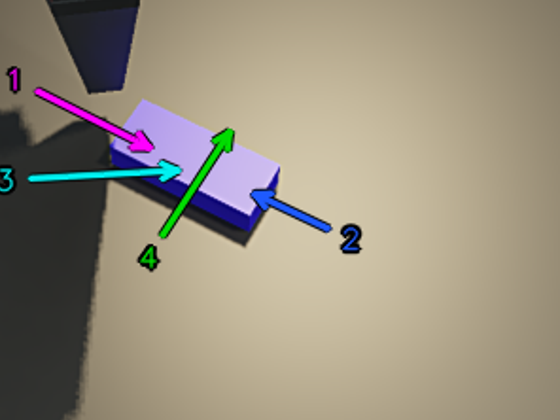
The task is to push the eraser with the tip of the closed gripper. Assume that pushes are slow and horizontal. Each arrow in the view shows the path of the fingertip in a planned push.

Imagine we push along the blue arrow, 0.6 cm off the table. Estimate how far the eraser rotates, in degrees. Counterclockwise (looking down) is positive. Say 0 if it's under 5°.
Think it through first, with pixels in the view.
The push goes from (327, 228) to (254, 193).
In the view, it goes mostly left.
The center of mass is at (194, 164).
The push's line passes through the center of mass.
Pushing left, through the center of mass, slides it with almost no turn.
Answer: 0
